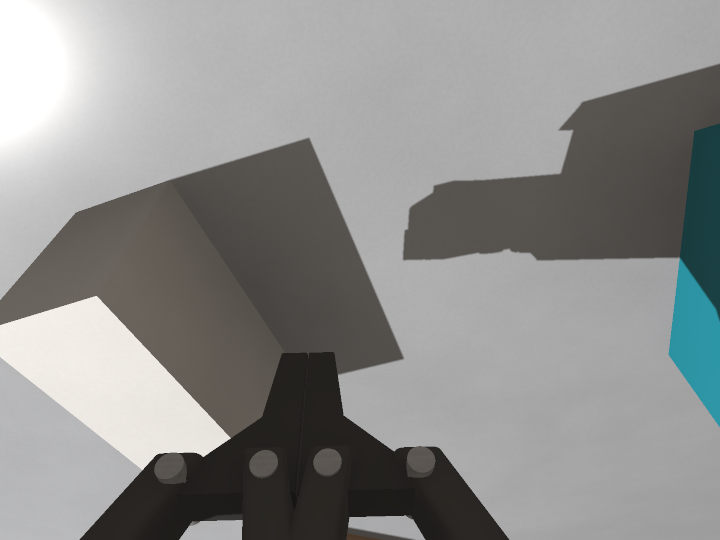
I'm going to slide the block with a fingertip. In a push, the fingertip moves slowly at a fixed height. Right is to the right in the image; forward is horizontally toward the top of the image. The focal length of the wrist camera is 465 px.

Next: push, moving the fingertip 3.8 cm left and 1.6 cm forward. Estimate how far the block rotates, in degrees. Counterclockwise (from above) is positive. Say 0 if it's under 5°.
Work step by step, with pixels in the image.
The push goes from [309, 367] to [105, 317].
In the image, it goes mostly left.
The center of mass is at [186, 361]. Projected to the push's height, it's at [170, 407].
The push's line passes above the center of mass.
Pushing left, above the center of mass, turns it counterclockwise.
Answer: 20

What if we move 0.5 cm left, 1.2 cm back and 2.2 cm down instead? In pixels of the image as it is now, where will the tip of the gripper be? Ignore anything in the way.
[300, 331]

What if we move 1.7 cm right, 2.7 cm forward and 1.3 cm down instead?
[386, 225]

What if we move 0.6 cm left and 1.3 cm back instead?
[285, 404]

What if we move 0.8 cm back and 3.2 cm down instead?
[317, 295]

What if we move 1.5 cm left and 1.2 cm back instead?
[245, 401]

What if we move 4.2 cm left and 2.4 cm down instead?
[149, 294]
